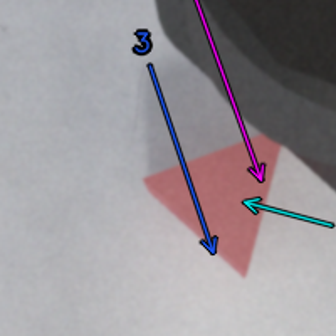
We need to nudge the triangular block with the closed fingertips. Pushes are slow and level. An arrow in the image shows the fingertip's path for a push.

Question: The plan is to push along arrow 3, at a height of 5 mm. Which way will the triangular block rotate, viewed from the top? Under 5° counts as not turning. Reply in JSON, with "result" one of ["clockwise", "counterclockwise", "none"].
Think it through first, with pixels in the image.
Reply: The push goes from [149, 65] to [213, 252].
In the image, it goes mostly down.
The center of mass is at [225, 198]. Projected to the push's height, it's at [224, 202].
The push's line passes left of the center of mass.
Pushing down, left of the center of mass, turns it counterclockwise.
Answer: {"result": "counterclockwise"}
